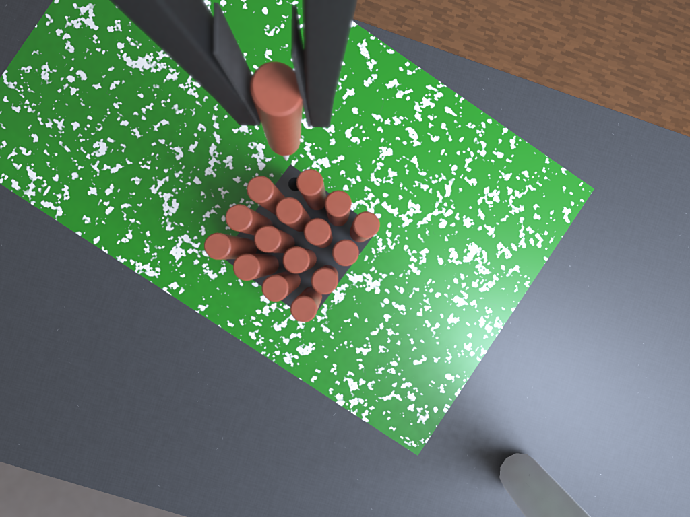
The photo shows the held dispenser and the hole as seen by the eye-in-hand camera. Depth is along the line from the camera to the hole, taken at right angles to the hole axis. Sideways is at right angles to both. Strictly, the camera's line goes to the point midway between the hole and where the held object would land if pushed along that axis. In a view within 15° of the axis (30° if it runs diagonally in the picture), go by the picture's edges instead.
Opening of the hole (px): (295, 184)
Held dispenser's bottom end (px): (286, 158)
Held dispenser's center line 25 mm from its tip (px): (285, 150)
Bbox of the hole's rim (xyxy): [288, 177, 302, 191]
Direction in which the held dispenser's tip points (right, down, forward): [-0.18, -0.12, 0.98]
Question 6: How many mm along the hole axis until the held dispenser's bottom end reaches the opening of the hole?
Unclear at this size: roughly 41 to 69 mm. A closer look would help.
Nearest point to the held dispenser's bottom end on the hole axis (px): (286, 168)
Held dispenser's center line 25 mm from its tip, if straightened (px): (279, 145)
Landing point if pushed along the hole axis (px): (295, 176)
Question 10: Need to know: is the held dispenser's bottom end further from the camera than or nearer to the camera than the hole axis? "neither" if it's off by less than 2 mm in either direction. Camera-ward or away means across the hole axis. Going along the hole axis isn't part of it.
Further
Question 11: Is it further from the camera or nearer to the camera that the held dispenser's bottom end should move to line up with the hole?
Nearer
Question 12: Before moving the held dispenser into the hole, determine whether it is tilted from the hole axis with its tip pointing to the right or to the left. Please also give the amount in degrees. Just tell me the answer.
4 degrees left
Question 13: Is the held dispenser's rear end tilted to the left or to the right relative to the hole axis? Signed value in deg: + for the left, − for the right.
-4
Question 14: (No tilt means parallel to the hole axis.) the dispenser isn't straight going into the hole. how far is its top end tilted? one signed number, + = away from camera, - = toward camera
-10°
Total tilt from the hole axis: 11 degrees
